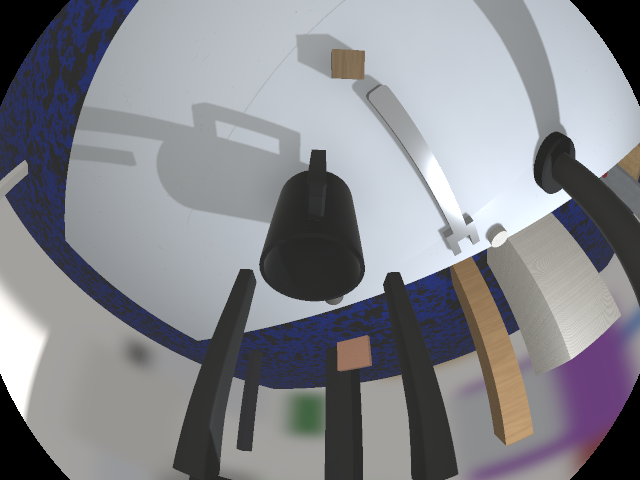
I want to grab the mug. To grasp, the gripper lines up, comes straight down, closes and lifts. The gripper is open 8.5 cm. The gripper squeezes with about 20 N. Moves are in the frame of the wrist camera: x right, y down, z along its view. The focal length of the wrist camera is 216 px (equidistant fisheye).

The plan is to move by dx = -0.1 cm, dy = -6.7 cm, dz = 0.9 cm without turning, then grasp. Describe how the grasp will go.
It's held firmly, and lifts cleanly.

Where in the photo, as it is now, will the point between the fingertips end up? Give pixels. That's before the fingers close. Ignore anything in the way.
[317, 178]

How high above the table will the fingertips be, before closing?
6.1 cm

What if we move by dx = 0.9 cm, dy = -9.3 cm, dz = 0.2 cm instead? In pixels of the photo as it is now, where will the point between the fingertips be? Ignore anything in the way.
[332, 140]

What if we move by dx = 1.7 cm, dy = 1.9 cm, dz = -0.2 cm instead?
[345, 307]

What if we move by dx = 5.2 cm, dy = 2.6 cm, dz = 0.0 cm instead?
[395, 314]

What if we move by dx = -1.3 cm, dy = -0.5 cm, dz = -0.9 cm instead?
[297, 273]

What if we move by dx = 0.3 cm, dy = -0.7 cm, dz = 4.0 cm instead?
[323, 261]

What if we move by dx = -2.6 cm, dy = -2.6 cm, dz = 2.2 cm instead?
[285, 238]

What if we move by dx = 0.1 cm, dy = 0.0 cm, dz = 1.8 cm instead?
[321, 274]

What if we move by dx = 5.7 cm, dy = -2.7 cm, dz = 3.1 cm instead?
[391, 237]
